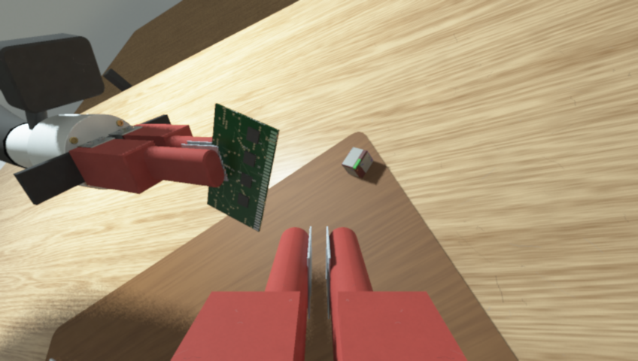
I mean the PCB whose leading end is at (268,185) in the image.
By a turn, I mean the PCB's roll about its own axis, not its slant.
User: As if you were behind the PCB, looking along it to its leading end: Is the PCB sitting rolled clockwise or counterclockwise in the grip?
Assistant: Counterclockwise
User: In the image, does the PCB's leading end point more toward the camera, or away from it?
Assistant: Toward
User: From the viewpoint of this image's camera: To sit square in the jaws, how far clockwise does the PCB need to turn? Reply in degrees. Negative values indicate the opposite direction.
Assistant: -7
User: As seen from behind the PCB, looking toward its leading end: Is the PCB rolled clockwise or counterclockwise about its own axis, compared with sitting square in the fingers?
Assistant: Counterclockwise
